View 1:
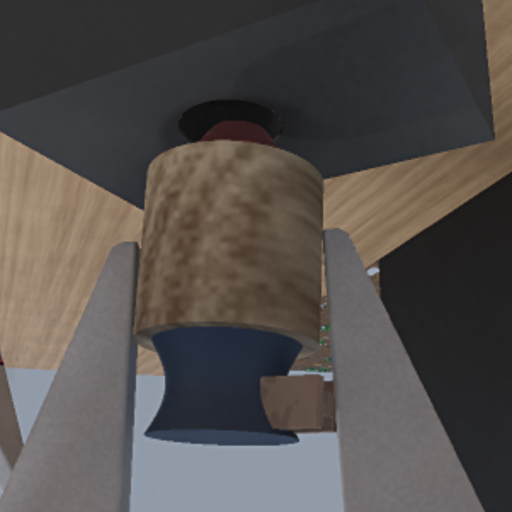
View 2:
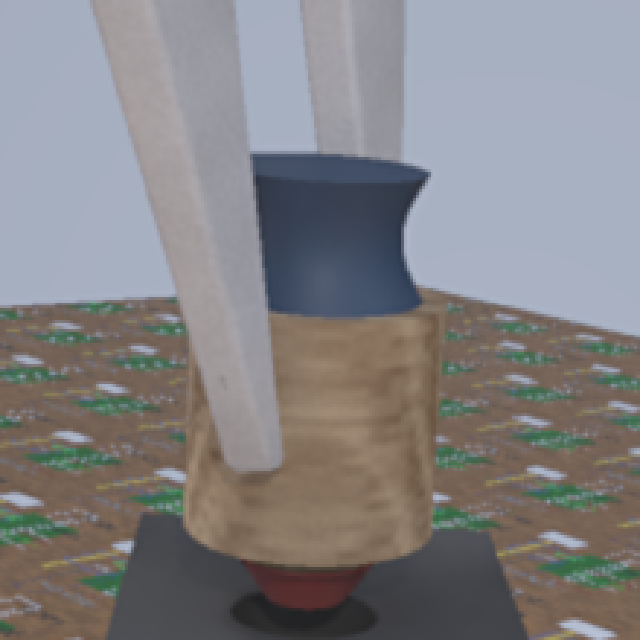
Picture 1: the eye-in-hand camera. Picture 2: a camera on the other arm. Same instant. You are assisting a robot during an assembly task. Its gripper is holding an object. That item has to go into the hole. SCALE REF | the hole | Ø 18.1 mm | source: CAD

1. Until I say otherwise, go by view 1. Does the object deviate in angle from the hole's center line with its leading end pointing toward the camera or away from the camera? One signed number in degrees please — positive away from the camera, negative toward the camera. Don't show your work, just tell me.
-0.3
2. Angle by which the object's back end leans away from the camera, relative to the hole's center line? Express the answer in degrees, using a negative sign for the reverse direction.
+0.3
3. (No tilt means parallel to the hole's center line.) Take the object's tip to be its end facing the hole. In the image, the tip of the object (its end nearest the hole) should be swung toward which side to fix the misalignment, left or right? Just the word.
left
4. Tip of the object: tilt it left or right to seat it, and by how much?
Left by 2.8°
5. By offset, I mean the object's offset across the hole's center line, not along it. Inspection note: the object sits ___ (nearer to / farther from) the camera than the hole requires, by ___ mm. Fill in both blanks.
Nearer to, 1 mm
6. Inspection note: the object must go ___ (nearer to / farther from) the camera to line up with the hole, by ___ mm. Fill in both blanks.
Farther from, 1 mm
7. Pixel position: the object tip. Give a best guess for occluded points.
(239, 135)
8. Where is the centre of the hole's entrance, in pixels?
(230, 127)
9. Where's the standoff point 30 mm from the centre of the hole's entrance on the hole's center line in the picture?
(230, 286)
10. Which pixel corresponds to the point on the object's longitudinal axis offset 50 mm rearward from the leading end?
(223, 415)
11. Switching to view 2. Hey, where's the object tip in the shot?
(305, 593)
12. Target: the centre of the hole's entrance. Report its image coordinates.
(305, 613)
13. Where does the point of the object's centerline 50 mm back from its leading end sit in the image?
(324, 199)
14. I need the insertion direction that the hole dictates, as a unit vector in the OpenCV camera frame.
[-0.09, 0.97, 0.22]
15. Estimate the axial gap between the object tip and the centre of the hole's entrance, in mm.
2 mm
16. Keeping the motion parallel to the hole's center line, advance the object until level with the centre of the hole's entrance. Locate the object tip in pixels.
(304, 608)
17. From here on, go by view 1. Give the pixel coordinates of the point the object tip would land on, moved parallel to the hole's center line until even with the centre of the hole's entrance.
(239, 125)
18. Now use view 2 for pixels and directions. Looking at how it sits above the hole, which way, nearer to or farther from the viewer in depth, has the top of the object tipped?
Toward the viewer
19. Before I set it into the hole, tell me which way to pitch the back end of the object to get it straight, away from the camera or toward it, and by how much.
Away from the camera by 2.6°
